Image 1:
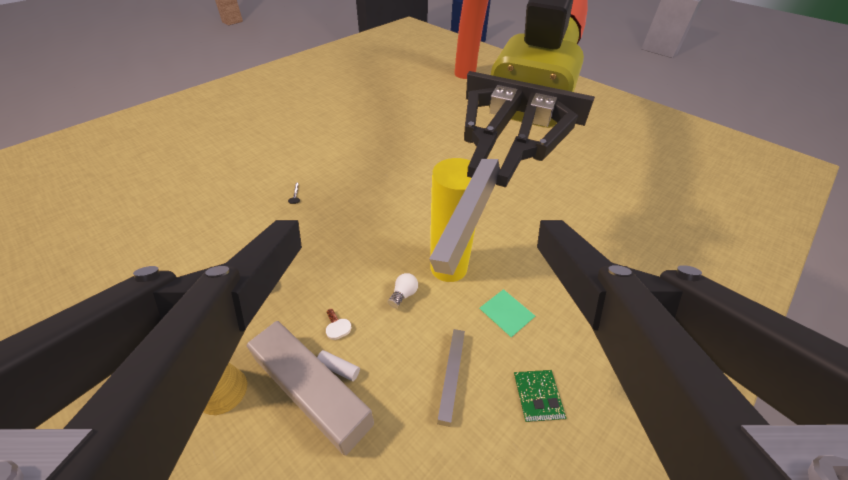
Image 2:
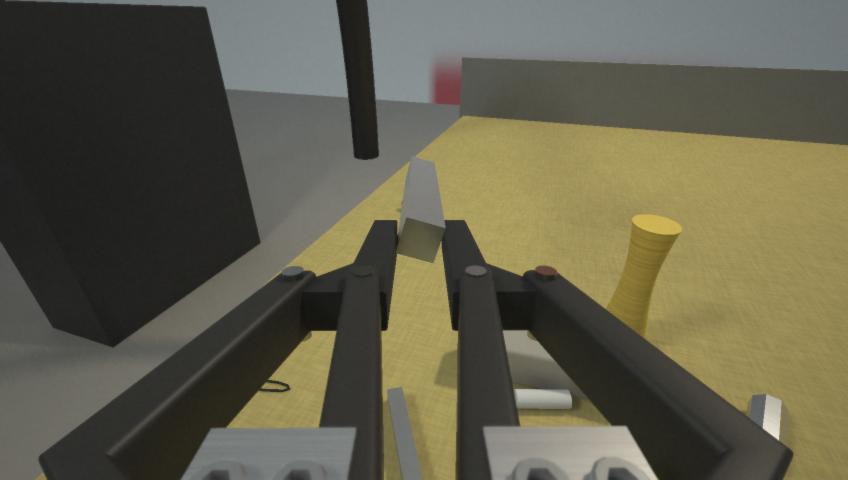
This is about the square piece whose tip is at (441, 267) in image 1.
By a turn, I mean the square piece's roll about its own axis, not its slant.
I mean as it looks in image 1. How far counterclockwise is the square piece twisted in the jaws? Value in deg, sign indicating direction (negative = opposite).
16.7
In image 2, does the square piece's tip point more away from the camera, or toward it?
away
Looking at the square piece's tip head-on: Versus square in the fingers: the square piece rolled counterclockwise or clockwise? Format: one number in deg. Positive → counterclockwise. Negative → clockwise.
16.7
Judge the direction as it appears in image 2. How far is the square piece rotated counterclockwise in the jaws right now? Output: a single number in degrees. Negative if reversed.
-16.7
